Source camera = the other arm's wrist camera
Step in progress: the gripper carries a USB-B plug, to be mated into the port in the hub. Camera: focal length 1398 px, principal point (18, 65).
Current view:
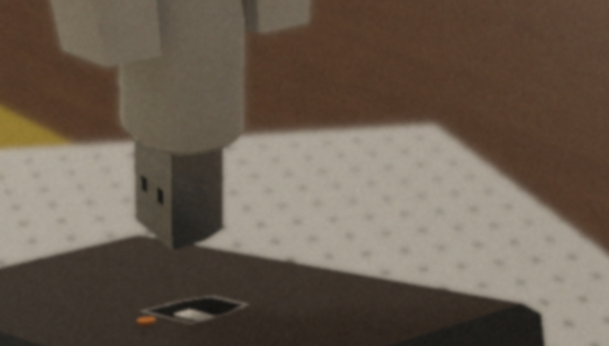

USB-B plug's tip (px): (181, 228)
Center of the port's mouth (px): (197, 309)
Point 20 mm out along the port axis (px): (175, 131)
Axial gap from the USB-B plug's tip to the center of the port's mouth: 9.0 mm
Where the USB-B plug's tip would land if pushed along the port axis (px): (191, 308)
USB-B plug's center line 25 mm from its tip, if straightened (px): (154, 5)
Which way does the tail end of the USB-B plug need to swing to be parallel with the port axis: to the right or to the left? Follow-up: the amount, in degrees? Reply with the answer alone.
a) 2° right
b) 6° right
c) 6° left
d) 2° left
c
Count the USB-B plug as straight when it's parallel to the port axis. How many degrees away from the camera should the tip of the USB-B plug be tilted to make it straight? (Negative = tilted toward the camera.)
-17°
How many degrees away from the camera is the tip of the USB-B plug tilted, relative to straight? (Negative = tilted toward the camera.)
17°
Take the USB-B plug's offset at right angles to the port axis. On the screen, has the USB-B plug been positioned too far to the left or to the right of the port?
It has been positioned too far to the left.
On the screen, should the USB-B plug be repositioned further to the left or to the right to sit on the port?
It should be repositioned further to the right.
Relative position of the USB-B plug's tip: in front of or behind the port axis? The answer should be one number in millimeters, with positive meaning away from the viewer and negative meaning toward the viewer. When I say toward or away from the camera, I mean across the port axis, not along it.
0.7
